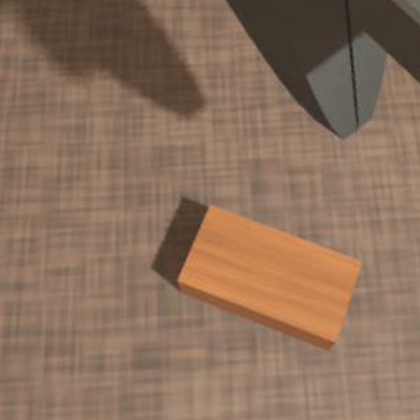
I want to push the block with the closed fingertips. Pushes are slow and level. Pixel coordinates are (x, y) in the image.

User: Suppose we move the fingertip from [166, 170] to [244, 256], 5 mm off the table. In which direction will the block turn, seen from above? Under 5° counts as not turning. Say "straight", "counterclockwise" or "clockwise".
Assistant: straight
